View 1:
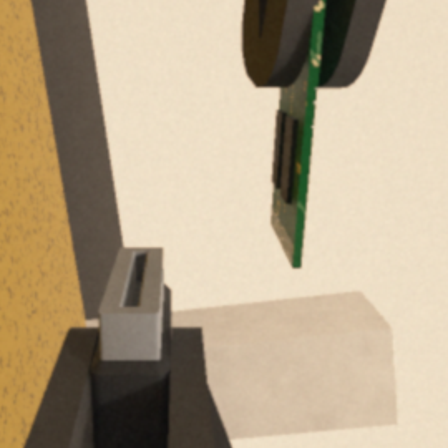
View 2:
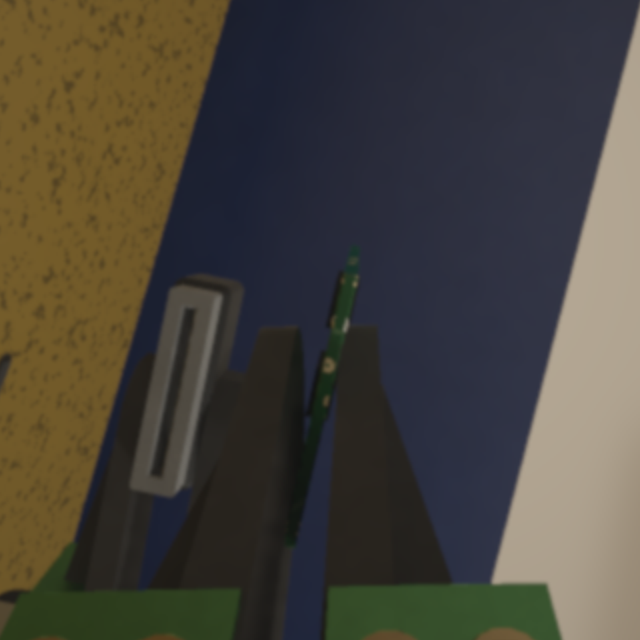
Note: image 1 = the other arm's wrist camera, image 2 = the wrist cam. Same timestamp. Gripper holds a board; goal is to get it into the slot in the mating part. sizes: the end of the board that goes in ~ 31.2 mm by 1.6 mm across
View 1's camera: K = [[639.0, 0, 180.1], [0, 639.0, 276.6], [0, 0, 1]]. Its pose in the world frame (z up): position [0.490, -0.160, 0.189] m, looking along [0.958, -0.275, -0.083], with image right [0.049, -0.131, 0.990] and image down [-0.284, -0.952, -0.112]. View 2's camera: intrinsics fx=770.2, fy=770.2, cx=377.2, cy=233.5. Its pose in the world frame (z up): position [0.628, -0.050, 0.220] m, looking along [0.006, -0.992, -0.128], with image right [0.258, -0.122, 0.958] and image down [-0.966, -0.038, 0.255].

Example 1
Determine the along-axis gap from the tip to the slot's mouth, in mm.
1
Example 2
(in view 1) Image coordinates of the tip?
(283, 244)
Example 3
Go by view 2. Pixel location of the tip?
(336, 328)
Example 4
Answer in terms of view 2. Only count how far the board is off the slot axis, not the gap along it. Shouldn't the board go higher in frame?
No
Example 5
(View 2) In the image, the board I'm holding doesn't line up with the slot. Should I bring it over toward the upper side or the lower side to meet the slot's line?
lower
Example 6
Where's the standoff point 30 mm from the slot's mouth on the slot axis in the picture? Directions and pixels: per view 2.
(118, 433)
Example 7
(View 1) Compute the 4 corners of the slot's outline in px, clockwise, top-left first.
(135, 251), (147, 251), (137, 305), (122, 305)
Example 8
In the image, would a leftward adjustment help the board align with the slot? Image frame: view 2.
Yes
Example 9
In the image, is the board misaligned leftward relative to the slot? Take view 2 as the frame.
No
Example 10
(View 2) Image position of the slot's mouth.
(172, 392)
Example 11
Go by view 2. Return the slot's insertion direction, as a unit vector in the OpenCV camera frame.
[0.00, 0.01, 1.00]
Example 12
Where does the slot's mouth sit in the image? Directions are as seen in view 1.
(136, 274)
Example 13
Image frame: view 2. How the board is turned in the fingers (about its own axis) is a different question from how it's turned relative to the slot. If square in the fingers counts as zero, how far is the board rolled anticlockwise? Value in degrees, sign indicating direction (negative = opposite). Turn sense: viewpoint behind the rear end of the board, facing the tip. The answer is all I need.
-14
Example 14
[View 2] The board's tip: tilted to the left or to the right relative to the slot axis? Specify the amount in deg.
1 degree left
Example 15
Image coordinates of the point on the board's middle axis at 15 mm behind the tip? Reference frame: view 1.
(290, 166)
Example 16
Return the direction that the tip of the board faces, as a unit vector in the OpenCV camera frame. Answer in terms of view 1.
[-0.02, 0.95, 0.32]
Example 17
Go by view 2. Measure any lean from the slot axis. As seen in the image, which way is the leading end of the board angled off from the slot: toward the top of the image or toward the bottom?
top
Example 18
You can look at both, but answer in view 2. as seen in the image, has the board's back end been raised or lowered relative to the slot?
it's been lowered.
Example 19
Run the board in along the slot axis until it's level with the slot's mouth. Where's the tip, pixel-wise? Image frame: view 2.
(336, 327)
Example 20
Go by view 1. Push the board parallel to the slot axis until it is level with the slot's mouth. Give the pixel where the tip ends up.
(283, 248)
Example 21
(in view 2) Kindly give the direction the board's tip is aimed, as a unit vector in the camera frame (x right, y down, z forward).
[-0.02, -0.04, 1.00]
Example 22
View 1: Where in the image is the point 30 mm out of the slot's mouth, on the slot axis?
(132, 86)
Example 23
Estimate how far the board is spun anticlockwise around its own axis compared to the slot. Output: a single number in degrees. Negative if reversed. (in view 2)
-1
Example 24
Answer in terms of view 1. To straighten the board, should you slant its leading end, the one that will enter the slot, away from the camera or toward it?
toward
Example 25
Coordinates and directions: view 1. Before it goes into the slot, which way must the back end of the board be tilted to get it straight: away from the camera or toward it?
The back end must be tilted 2° away from the camera.
